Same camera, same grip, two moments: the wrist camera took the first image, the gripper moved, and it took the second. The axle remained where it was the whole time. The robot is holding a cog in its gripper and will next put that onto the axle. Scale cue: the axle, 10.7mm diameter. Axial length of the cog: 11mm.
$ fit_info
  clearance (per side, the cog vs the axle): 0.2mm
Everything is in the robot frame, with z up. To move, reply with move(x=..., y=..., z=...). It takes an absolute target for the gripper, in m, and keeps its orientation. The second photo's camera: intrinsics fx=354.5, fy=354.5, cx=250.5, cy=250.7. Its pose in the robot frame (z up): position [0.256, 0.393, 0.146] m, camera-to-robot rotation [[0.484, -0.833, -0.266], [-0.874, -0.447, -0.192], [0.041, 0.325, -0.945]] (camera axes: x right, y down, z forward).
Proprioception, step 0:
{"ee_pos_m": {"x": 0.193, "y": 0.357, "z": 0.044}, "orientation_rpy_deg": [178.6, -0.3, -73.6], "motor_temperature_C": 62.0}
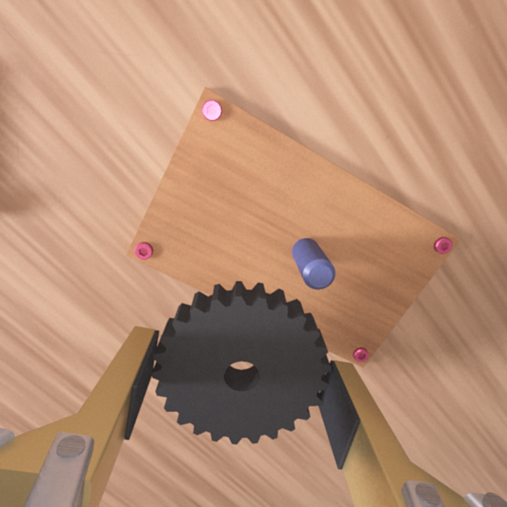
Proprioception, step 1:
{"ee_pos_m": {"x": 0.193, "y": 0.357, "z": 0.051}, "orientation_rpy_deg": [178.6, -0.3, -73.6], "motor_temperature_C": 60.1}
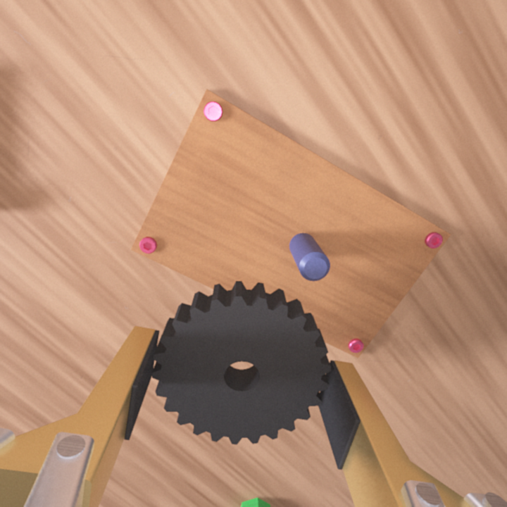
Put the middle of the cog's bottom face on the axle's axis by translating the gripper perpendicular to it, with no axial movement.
move(x=0.229, y=0.348, z=0.051)

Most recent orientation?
[178.6, -0.3, -73.6]

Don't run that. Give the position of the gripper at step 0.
{"x": 0.193, "y": 0.357, "z": 0.044}

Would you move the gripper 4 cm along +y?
move(x=0.193, y=0.397, z=0.051)
